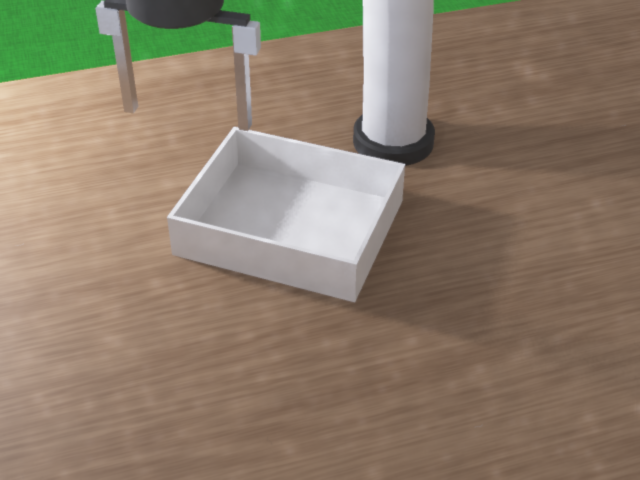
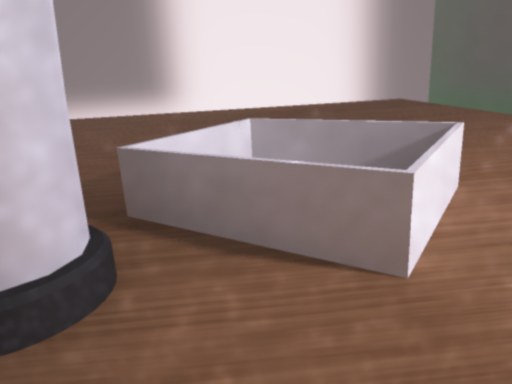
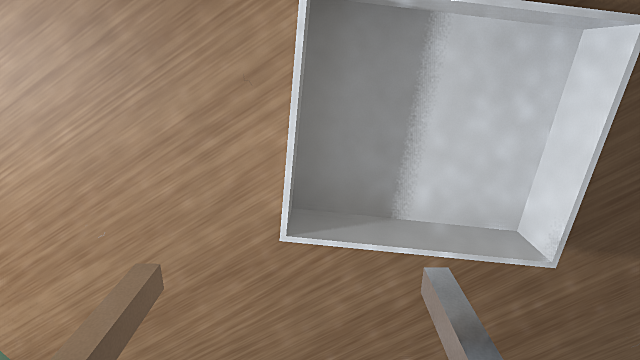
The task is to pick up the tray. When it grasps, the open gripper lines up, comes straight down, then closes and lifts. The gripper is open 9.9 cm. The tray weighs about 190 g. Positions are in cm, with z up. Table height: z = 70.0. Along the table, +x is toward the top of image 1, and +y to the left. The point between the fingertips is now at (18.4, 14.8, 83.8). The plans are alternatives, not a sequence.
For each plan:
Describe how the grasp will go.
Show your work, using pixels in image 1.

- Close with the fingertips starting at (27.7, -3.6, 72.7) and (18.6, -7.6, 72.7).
Open fingertips: (382, 157) and (427, 213)
Their height above the table: 2.7 cm
Way in: clear.
The fingers overlap it by 2.1 cm from their tips.
They meet a corner or a slope.
That's too steep for friction to hold.
Answer: It slips out as the fingers close.

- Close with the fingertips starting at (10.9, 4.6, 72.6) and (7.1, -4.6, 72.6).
Open fingertips: (301, 268) and (404, 297)
Their height above the table: 2.6 cm
Way in: a finger hits the tray at (299, 250).
Answer: A finger hits the tray on the way in.

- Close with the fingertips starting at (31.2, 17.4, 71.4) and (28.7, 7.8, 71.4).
Open fingertips: (186, 146) and (274, 160)
Their height above the table: 1.4 cm
Way in: a finger hits the tray at (274, 135).
Answer: A finger hits the tray on the way in.
